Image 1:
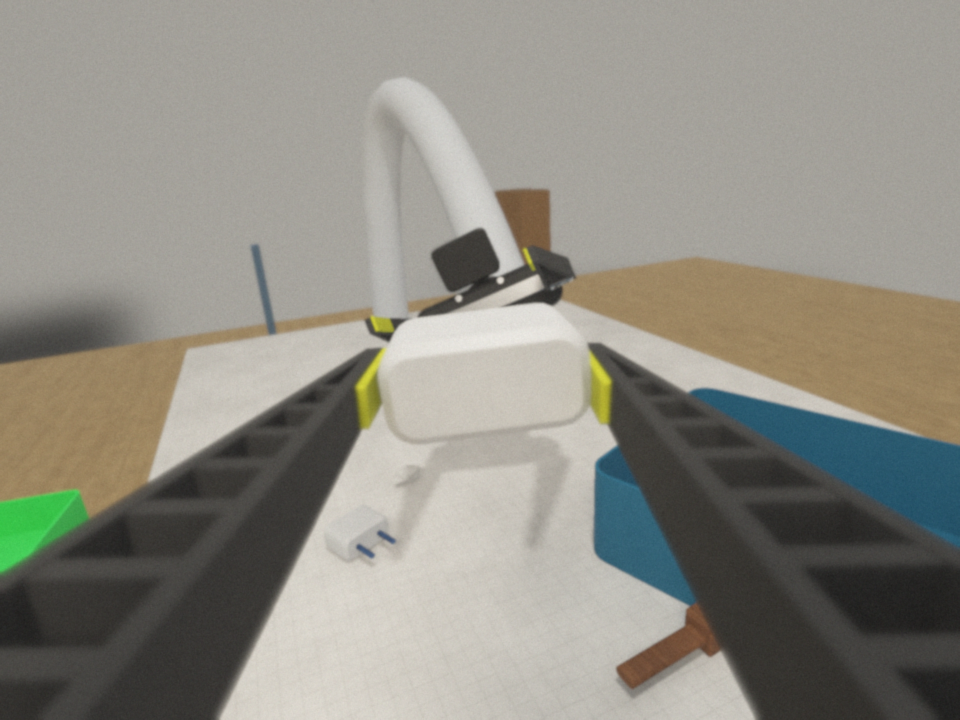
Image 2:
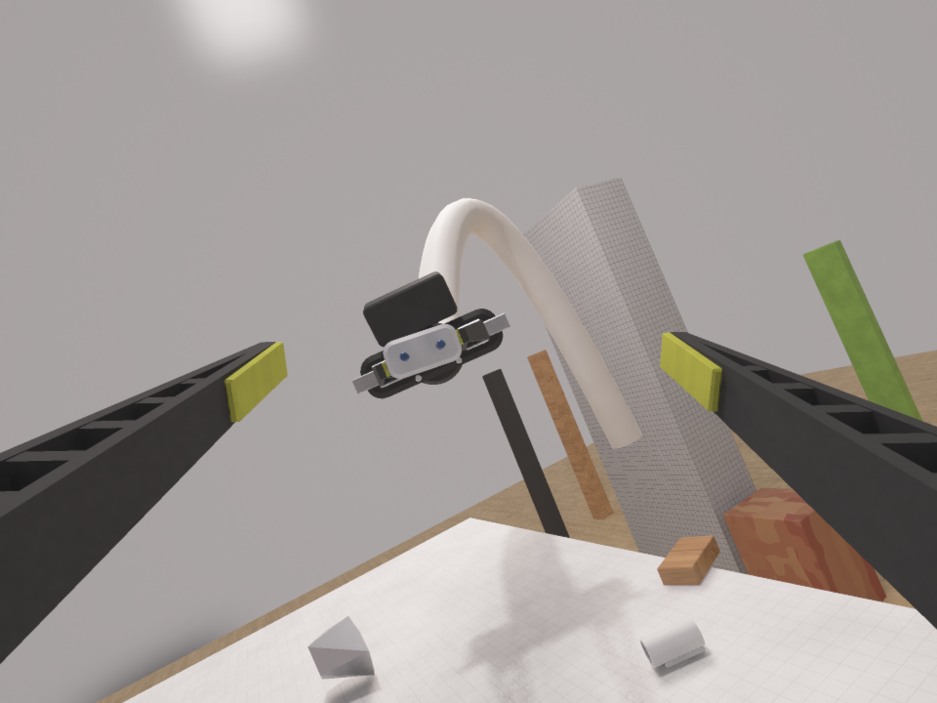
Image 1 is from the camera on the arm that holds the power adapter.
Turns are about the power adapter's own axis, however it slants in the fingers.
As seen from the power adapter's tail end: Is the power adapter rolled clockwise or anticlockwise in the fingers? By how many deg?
5 deg anticlockwise

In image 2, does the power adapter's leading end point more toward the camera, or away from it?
Toward
